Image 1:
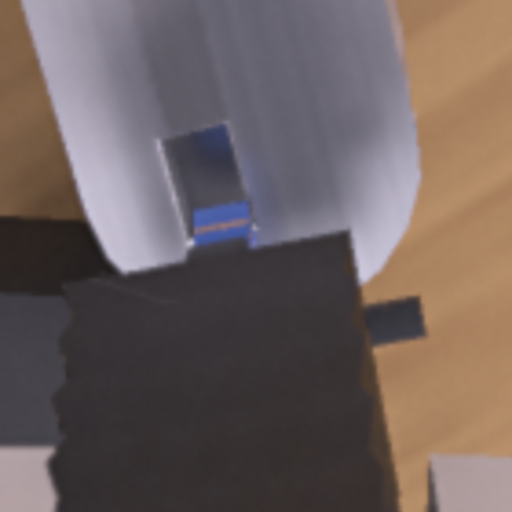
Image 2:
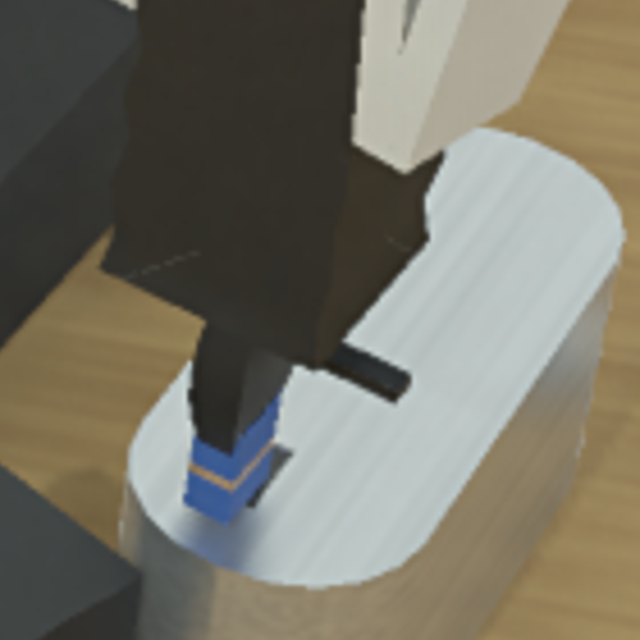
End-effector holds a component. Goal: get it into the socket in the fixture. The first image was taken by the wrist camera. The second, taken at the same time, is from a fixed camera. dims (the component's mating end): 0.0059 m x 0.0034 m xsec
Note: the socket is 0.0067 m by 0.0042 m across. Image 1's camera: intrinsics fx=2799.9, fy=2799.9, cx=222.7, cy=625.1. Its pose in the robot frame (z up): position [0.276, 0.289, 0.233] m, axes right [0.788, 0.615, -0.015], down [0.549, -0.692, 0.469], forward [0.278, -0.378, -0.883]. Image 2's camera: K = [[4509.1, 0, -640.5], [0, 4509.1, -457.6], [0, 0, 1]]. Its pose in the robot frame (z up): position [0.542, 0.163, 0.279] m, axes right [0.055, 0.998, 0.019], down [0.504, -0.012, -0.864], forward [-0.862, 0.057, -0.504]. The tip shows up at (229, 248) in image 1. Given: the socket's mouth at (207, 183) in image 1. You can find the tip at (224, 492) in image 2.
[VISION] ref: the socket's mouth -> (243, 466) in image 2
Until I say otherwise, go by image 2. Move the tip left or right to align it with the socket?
right
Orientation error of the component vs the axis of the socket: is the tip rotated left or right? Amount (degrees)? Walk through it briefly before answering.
Tip at (224, 492)
30 mm back along its center line: (281, 154)
If it were straight, that would be at (278, 143)
The difference has a component of 4.9 px right
At about 15.76 px/mm, that's 4.9 / 15.76 = 0.3 mm
Its tail end leans asin(0.3 / 30) = 1° that way, so its tip points left
=> left, 1°
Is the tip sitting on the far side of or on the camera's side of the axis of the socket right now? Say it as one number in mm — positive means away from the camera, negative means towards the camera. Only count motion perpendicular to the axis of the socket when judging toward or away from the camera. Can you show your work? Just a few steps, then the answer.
Image 2: tip at (224, 492), socket at (243, 466)
Image 1: tip at (229, 248), socket at (207, 183)
Let g be the gap along the axis, d the offset away from image 2's camera, and s the offset to the right in image 2
s ≈ -1.0 mm
In image 2 it looks -1.9 mm out along the axis: 0.76 g + 0.65 d = -1.9
In image 1 it looks 3.9 mm out along the axis: 0.33 g - 0.75 d - 0.57 s = 3.9
Solving: g = 0.9 mm, d = -4.0 mm
=> -4.0
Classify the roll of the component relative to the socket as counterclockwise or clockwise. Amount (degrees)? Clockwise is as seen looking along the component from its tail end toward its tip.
clockwise, 4°
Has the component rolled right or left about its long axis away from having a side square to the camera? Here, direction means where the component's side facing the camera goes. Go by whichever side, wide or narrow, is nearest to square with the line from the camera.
left
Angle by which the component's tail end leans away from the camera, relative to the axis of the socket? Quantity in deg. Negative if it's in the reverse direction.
-2
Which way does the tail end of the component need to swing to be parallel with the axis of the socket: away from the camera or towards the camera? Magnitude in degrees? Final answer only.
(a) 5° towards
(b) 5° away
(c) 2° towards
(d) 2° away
d
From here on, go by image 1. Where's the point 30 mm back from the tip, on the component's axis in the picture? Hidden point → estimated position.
(237, 459)
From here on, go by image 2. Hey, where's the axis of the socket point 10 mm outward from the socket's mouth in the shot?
(261, 355)
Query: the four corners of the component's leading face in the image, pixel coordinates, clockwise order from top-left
(223, 457), (267, 479), (226, 527), (182, 505)
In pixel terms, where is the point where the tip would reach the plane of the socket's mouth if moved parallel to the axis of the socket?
(223, 502)
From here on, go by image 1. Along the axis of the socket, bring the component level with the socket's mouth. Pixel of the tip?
(229, 243)
